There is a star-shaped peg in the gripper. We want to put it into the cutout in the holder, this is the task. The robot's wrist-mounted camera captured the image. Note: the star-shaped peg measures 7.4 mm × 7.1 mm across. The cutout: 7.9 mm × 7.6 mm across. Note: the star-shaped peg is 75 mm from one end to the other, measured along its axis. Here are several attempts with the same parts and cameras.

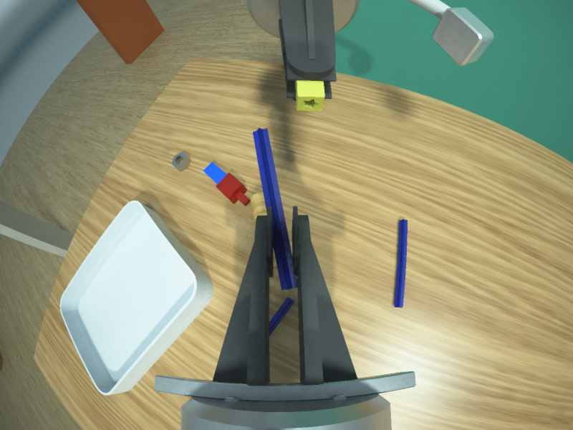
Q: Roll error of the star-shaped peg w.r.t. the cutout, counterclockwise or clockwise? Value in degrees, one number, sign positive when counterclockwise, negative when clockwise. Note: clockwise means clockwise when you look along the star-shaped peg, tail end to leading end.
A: 28
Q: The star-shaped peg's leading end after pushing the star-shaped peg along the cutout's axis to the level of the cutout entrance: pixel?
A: (260, 122)
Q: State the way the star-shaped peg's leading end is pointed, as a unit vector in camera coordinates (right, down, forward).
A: [-0.19, -0.97, 0.16]

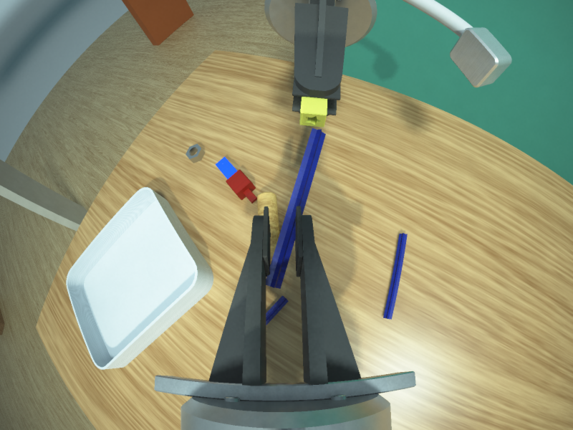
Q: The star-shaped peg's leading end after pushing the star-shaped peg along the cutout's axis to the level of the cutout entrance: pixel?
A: (318, 128)
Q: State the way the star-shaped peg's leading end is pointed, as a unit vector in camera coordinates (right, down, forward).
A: [0.29, -0.95, 0.13]

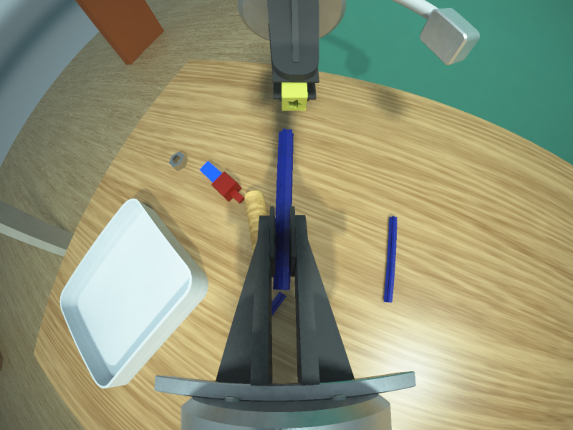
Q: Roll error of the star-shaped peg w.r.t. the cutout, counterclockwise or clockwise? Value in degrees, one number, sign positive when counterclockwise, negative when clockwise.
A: -26
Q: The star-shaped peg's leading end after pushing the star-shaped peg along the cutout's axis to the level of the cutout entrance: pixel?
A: (286, 116)
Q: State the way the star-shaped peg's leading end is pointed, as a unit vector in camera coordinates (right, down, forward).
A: [0.02, -0.98, 0.22]

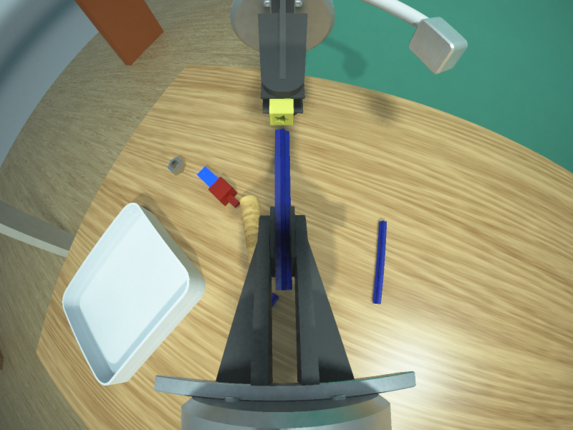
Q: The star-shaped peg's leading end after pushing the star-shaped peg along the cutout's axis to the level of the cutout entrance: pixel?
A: (281, 119)
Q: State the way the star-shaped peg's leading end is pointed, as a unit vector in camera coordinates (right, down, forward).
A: [-0.02, -0.98, 0.21]

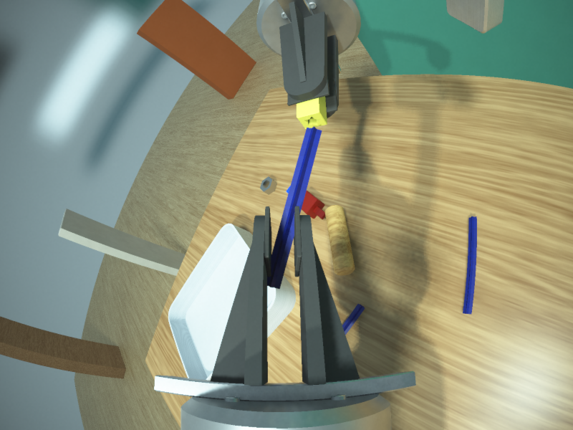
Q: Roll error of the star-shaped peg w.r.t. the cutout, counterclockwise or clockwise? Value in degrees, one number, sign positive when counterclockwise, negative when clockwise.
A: -2
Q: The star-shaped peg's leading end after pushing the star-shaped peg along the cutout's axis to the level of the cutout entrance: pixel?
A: (314, 119)
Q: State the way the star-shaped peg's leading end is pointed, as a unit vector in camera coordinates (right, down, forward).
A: [0.26, -0.96, 0.11]

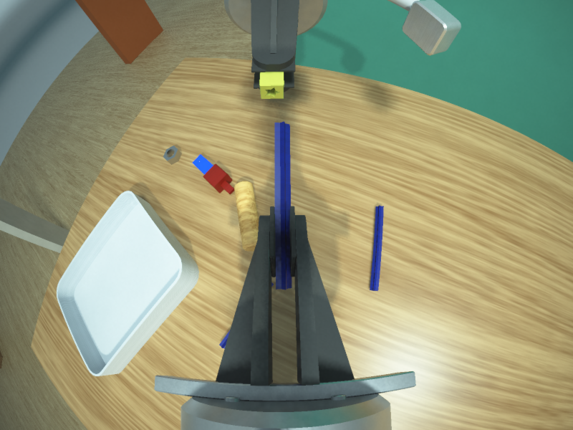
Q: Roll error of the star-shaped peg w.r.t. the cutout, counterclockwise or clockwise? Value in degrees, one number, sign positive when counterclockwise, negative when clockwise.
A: 0
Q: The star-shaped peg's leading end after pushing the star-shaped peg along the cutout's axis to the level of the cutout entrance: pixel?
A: (281, 91)
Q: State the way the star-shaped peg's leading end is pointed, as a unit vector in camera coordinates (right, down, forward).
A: [-0.01, -1.00, 0.04]

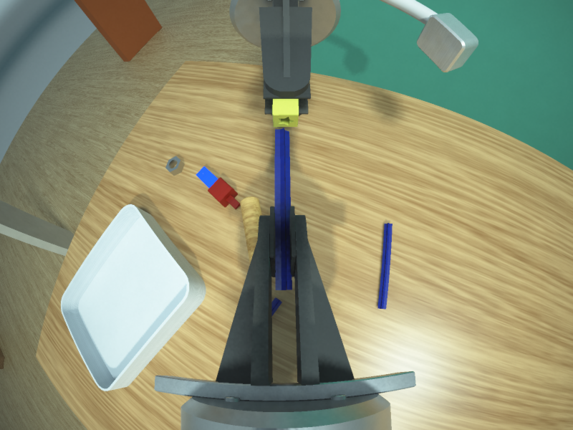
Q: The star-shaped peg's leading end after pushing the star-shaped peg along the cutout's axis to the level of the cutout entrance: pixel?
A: (281, 129)
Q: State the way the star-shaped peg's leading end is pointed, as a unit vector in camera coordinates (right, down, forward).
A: [-0.02, -0.98, 0.21]

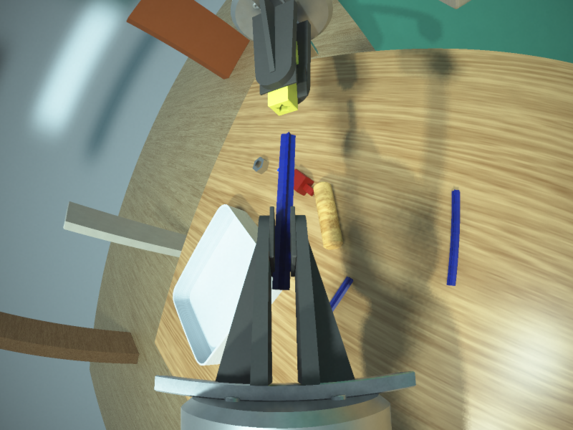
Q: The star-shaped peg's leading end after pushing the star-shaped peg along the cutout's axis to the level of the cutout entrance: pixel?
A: (287, 109)
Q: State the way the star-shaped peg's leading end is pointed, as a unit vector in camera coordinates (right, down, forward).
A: [0.04, -0.95, 0.30]
